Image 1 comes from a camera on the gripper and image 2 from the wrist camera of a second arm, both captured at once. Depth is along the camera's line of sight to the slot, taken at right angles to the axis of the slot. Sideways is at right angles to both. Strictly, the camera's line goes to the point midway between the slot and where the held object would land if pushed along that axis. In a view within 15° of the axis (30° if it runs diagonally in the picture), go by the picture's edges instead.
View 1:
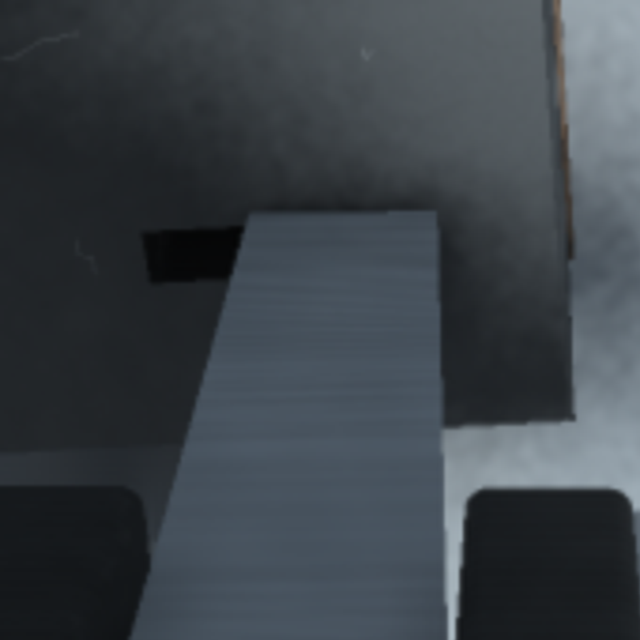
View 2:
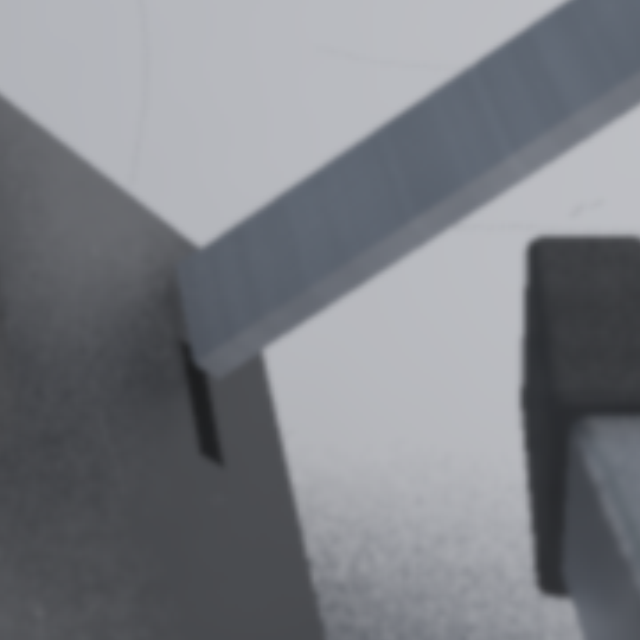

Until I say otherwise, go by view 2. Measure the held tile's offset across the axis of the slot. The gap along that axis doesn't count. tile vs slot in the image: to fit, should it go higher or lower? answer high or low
low
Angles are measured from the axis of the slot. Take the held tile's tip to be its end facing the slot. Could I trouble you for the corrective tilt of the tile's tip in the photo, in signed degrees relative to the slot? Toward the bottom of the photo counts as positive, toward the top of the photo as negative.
-4°
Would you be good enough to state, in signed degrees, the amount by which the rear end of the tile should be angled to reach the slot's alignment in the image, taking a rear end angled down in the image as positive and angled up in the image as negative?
+4°
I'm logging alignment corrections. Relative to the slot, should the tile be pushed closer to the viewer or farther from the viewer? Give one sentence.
It should be pushed closer to the viewer.
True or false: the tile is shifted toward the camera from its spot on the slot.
False
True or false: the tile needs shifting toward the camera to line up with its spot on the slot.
True
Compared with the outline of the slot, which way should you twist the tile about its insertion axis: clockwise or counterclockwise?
Twist it counterclockwise.
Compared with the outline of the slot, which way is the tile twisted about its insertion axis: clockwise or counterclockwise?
It's twisted clockwise.
